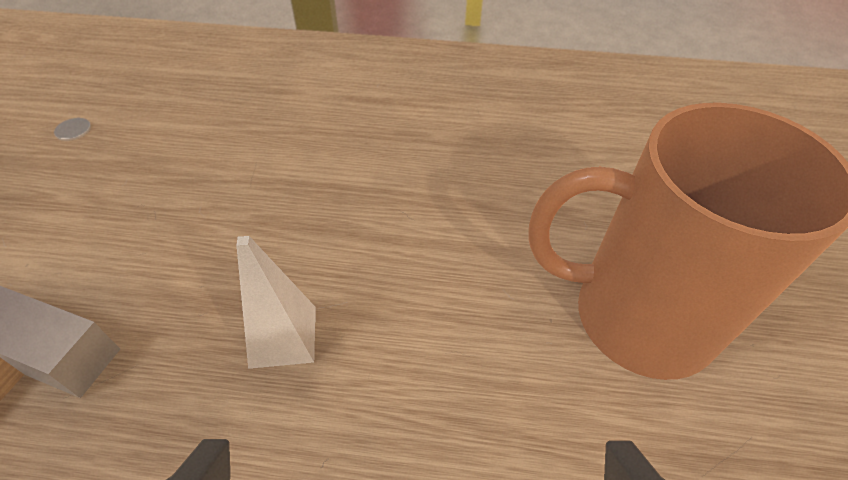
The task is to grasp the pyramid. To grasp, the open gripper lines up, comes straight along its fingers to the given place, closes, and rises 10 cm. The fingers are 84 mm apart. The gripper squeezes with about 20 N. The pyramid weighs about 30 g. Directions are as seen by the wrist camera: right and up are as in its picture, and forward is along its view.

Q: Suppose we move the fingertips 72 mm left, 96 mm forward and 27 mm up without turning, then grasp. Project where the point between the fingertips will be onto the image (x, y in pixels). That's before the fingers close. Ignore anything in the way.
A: [245, 294]

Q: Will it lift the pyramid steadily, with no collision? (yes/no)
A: no

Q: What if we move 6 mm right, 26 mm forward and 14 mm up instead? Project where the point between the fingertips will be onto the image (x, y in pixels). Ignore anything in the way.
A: [440, 370]

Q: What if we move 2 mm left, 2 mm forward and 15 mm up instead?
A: [410, 392]
